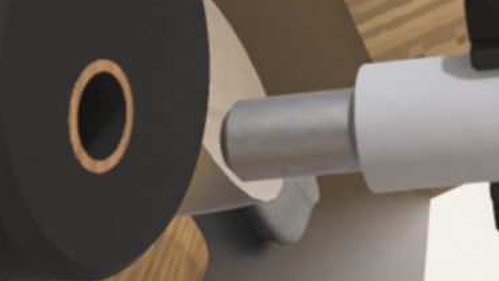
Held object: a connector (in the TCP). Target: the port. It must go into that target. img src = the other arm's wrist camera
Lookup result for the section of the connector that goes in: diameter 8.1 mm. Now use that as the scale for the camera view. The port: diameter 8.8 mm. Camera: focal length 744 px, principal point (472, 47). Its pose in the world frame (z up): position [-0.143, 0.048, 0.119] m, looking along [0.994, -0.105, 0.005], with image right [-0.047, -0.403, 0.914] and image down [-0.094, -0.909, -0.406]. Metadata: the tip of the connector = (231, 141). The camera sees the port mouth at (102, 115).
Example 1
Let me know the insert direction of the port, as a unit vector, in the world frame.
[0.11, 0.39, -0.91]

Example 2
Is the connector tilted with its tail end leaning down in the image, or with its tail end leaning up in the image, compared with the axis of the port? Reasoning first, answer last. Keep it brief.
Tip at (231, 141)
20 mm back along its center line: (431, 122)
If it were straight, that would be at (433, 142)
The difference has a component of 20.8 px up in the image
At about 10.37 px/mm, that's 20.8 / 10.37 = 2.0 mm
Its tail end leans asin(2.0 / 20) = 6° that way, so its tip points down in the image
So: Up

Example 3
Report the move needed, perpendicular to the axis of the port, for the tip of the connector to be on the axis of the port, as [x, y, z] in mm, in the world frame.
[-1.8, 2.8, 1.0]

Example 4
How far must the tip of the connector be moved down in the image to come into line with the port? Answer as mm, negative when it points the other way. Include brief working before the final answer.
Tip at (231, 141), port at (102, 115)
Gap along the axis ≈ 12.0 mm
Pushed straight in, it lands at (114, 141)
Its miss has a component of 25.3 px down in the image
Scale that way ≈ 10.22 px/mm
Offset = 25.3 / 10.22 = 2.5 mm
So: -2.5

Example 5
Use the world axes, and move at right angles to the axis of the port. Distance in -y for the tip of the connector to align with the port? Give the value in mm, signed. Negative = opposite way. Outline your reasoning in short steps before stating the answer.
Move down in the image ≈ -2.5 mm, along [-0.20, -0.89, -0.41]
Move away from the camera ≈ -2.4 mm, along [0.97, -0.23, 0.02]
y: -2.5 × -0.89 + -2.4 × -0.23 = 2.8 mm
So: -2.8

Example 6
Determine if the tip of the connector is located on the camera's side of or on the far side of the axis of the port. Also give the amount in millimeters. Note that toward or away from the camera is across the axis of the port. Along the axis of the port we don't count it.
Far side, 2.4 mm

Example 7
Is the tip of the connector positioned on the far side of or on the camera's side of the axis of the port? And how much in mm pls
Far side, 2.4 mm

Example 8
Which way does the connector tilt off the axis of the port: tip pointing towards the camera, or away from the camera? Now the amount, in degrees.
Away, 1 degree

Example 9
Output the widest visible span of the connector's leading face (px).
57 px

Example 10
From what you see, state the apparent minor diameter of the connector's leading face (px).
23 px

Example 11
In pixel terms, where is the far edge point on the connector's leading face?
(243, 141)

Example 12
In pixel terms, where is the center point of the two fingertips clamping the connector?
(481, 116)

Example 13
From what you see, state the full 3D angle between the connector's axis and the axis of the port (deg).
6 degrees
